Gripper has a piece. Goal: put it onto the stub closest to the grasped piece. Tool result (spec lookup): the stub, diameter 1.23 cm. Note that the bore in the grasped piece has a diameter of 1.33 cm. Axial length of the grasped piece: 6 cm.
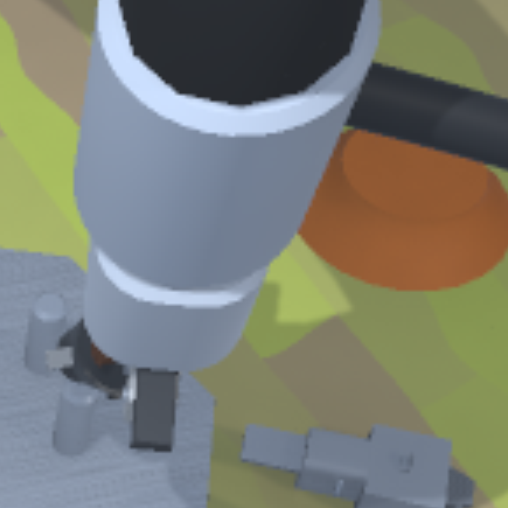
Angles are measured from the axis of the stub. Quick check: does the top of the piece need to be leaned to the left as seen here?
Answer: Yes.

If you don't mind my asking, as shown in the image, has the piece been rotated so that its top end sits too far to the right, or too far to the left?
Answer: Its top end sits 22.8° too far to the right.

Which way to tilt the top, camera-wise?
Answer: Away from the camera.

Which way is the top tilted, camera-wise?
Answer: Toward the camera.
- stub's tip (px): (80, 386)
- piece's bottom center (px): (81, 355)
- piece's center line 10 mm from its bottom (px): (95, 352)
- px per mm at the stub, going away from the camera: 2.5
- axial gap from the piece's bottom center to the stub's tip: 15.7 mm
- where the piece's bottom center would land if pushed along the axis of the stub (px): (76, 384)
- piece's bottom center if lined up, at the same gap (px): (86, 357)
